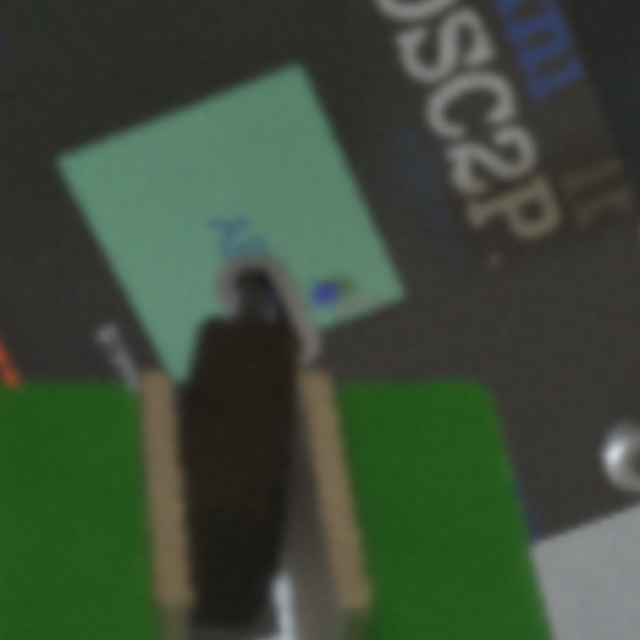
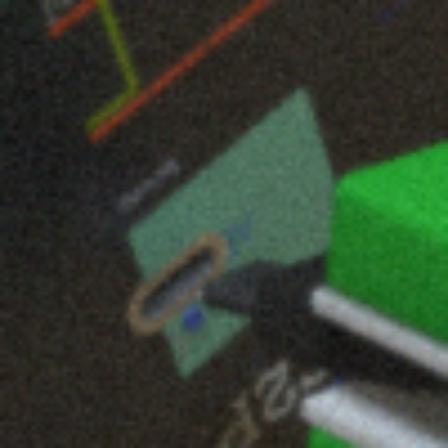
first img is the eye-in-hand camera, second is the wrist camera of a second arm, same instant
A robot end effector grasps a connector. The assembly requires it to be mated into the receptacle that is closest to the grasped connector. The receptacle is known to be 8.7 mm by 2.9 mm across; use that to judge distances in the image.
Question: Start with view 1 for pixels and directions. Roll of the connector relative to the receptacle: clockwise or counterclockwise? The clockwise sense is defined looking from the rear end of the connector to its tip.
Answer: clockwise
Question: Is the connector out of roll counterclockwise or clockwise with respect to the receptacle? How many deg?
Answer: clockwise, 25°
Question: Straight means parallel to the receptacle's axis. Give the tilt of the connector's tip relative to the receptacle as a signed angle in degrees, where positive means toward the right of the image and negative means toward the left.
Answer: +8°
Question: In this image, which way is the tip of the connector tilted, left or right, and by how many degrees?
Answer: Right, 8 degrees
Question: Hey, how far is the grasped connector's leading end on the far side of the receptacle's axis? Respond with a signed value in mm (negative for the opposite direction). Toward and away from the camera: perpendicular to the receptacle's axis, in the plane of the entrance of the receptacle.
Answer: -1.7
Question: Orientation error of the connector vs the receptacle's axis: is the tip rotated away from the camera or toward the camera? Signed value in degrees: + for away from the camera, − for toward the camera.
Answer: 7
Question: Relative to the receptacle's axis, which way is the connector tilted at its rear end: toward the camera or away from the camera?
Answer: toward
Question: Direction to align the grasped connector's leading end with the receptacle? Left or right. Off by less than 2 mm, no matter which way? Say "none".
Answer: none
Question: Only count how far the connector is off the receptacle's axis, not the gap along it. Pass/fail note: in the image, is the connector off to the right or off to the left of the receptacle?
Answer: Off to the left
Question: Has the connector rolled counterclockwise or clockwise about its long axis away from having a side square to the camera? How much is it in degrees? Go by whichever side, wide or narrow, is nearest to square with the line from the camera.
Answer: counterclockwise, 3°
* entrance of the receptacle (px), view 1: (267, 313)
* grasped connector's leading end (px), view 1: (253, 334)
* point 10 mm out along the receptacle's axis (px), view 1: (281, 400)
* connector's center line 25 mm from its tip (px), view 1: (221, 548)
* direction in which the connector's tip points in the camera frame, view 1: [0.15, -0.38, 0.91]
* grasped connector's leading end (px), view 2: (232, 282)
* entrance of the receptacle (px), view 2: (178, 283)
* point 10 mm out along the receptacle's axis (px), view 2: (268, 328)
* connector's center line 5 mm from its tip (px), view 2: (281, 294)
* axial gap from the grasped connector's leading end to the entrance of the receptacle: 4.4 mm
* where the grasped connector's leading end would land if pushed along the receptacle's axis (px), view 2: (192, 262)
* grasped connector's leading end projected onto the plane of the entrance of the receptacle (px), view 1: (247, 297)
